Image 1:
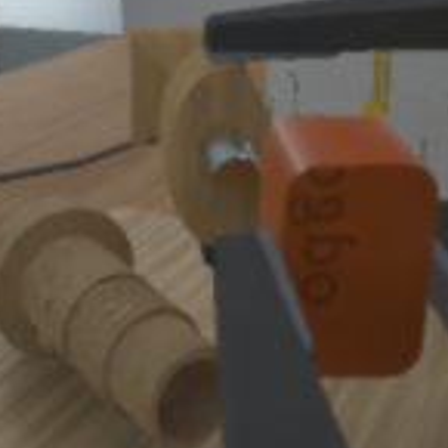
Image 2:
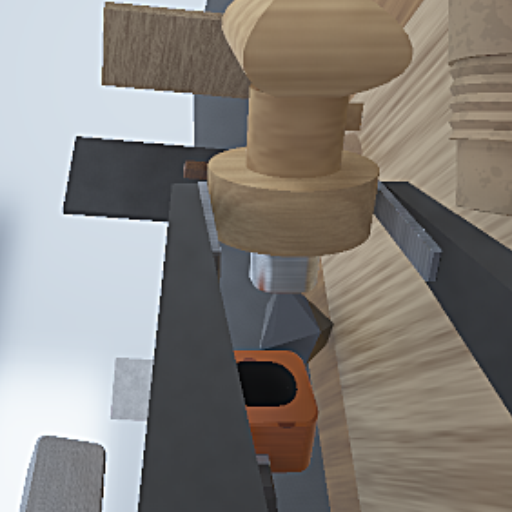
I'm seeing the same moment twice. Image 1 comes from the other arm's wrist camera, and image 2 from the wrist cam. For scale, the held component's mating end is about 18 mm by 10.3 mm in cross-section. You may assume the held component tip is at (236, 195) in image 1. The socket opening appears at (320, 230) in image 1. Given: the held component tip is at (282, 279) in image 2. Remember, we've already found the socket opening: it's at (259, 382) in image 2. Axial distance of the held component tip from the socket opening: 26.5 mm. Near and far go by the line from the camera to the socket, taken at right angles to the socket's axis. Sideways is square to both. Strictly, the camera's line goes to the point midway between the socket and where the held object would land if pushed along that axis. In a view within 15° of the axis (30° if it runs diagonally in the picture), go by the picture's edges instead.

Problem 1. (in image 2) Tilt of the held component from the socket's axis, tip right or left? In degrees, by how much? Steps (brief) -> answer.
Tip at (282, 279)
50 mm back along its center line: (297, 110)
If it were straight, that would be at (301, 115)
The difference has a component of 3.8 px left
At about 4.4 px/mm, that's 3.8 / 4.4 = 0.9 mm
Its back end leans asin(0.9 / 50) = 1° that way, so its tip points right
Answer: right, 1°
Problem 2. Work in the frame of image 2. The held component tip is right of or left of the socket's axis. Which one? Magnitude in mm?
right, 3.3 mm
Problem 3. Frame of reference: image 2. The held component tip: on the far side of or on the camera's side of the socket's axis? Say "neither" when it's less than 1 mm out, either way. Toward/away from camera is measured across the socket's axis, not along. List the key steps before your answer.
Image 2: tip at (282, 279), socket at (259, 382)
Image 1: tip at (236, 195), socket at (320, 230)
Let g be the gap along the axis, d the offset away from image 2's camera, and s the offset to the right in image 2
s ≈ 3.3 mm
In image 2 it looks 25.2 mm out along the axis: 0.6 g + 0.8 d - 0.01 s = 25.2
In image 1 it looks -12.1 mm across the axis (right is positive): -0.99 d - 0.15 s = -12.1
Solving: g = 26.4 mm, d = 11.7 mm
Answer: far side
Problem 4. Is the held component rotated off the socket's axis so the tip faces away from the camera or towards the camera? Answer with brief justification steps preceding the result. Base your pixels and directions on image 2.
Tip at (282, 279)
50 mm back along its center line: (297, 110)
If it were straight, that would be at (301, 115)
The difference has a component of 5.1 px away from the camera
At about 1.8 px/mm, that's 5.1 / 1.8 = 2.8 mm
Its back end leans asin(2.8 / 50) = 3° that way, so its tip points towards the camera
Answer: towards
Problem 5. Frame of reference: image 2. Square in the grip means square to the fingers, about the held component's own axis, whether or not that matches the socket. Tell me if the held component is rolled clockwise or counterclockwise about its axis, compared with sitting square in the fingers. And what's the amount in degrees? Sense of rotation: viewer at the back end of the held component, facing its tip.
0°
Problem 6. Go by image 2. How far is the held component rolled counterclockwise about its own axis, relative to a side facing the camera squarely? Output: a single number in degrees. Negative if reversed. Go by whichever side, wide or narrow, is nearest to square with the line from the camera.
17
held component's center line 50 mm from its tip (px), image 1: (198, 108)
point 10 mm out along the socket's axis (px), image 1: (307, 203)
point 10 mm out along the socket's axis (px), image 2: (261, 356)
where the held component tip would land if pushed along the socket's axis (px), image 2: (274, 349)
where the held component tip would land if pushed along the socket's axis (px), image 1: (258, 266)
